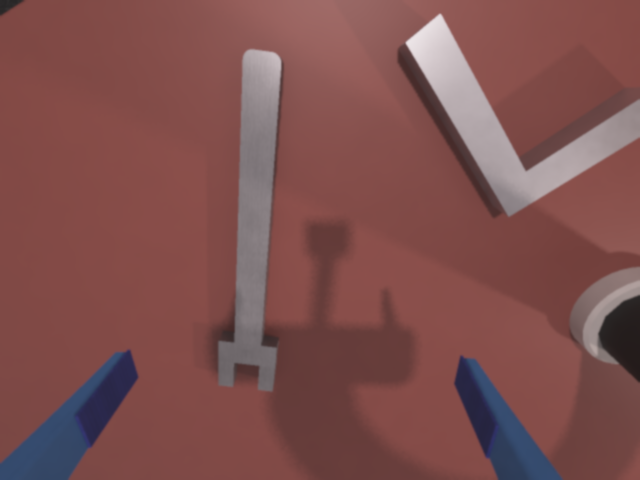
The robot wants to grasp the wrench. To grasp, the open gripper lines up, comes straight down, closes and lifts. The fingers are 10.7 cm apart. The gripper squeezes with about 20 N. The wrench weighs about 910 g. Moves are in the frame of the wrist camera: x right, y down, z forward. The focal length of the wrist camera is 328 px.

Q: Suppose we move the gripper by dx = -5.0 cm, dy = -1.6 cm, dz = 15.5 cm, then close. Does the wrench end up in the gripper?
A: No.

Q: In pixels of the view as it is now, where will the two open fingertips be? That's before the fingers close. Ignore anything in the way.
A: (181, 271) and (314, 273)

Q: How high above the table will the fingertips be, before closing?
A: 2.0 cm

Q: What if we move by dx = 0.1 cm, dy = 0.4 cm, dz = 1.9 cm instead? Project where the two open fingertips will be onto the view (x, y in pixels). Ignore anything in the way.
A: (164, 356) and (438, 361)

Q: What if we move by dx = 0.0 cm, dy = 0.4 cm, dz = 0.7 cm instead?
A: (145, 368) and (448, 374)

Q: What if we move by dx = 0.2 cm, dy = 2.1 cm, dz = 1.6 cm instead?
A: (161, 404) and (443, 410)

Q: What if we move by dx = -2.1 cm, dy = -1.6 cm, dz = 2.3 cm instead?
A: (115, 303) and (380, 306)

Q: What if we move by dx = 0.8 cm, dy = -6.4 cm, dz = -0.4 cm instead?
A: (154, 171) and (489, 172)

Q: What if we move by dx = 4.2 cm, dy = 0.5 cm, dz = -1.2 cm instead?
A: (253, 393) and (618, 400)

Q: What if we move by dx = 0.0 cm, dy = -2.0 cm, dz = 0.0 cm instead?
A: (134, 303) and (456, 308)

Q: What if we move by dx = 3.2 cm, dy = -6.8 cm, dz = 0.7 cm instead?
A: (235, 166) and (541, 167)
